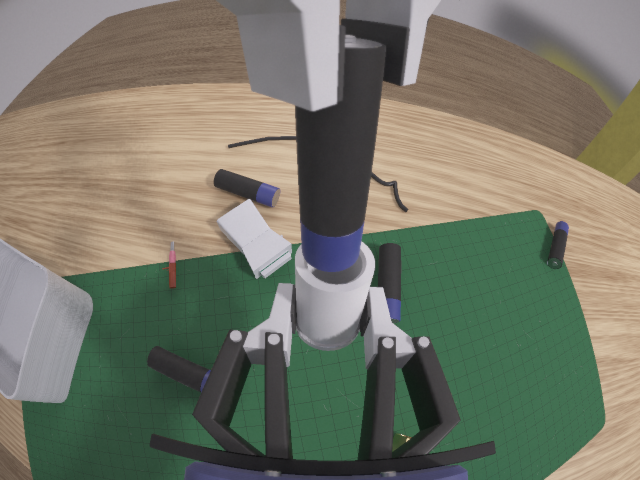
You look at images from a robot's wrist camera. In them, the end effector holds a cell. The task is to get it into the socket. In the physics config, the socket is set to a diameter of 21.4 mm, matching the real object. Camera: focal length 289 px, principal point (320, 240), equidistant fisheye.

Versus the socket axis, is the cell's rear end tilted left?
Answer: yes
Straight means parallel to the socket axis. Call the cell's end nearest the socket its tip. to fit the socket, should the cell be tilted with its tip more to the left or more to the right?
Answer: left
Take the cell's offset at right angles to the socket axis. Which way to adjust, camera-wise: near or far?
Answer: Far.
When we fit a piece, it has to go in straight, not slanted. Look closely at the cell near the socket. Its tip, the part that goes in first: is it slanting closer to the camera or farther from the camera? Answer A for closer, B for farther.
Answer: B
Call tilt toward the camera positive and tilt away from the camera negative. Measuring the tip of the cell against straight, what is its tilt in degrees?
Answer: -3°
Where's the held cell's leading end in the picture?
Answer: (330, 249)
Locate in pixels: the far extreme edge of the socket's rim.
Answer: (337, 240)
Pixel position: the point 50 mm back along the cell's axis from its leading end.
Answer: (336, 118)
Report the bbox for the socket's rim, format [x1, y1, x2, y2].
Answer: [307, 240, 363, 281]
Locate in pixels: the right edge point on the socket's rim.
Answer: (363, 262)
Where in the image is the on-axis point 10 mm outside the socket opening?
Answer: (337, 240)
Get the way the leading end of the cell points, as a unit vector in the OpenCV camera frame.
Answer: [-0.01, 0.69, 0.73]
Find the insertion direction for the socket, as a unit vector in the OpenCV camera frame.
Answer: [-0.04, 0.72, 0.69]
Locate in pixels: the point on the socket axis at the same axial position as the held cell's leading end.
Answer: (336, 248)
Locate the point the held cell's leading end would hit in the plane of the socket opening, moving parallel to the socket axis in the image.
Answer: (329, 260)
